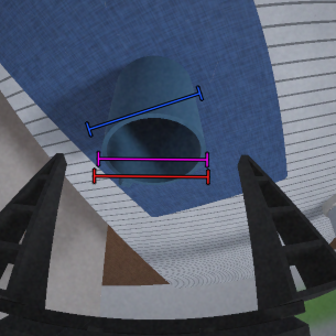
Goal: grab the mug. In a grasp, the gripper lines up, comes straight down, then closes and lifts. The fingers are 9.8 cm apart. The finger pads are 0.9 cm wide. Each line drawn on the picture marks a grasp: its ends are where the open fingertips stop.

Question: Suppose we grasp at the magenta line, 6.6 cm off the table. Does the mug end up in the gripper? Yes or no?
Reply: Yes
